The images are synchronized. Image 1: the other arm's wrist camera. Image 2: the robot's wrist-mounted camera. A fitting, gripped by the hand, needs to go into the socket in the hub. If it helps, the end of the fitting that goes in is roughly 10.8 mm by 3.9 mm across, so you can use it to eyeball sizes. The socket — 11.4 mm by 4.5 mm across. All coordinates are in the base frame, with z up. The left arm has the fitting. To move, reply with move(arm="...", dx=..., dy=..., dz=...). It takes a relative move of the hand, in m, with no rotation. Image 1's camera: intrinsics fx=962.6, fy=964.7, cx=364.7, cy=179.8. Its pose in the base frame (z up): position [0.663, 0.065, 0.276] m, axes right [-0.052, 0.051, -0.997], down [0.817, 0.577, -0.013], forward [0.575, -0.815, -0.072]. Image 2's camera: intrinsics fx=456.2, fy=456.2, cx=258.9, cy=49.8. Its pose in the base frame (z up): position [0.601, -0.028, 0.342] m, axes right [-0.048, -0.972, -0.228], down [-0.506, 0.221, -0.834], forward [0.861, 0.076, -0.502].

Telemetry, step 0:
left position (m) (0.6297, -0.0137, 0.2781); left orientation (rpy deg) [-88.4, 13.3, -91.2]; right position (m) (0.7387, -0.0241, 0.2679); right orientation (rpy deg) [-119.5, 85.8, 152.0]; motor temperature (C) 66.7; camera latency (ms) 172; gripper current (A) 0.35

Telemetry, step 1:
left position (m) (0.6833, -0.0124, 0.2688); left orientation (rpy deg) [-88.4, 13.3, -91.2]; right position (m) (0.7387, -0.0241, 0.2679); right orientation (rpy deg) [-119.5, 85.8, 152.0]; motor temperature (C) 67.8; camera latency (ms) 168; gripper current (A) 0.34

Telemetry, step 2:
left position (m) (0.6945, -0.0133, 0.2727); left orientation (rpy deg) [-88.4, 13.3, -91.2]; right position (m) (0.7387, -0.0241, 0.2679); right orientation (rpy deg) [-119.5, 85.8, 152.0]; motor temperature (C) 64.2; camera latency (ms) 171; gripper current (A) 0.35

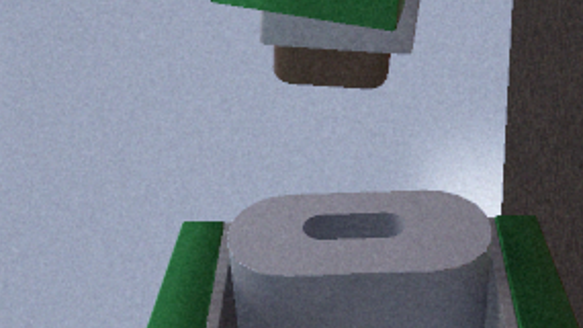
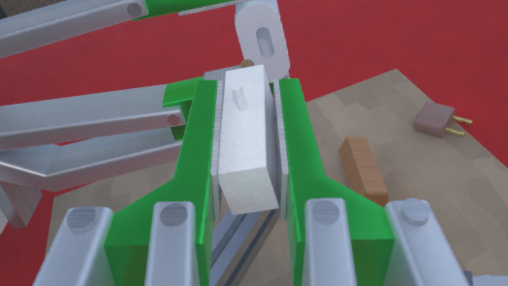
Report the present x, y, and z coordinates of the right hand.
(0.7387, -0.0241, 0.2679)
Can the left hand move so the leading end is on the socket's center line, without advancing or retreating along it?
move(arm="left", dx=-0.0001, dy=-0.0047, dz=-0.0021)
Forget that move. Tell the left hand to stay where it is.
move(arm="left", dx=0.0000, dy=0.0000, dz=0.0000)
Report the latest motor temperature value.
64.2 C
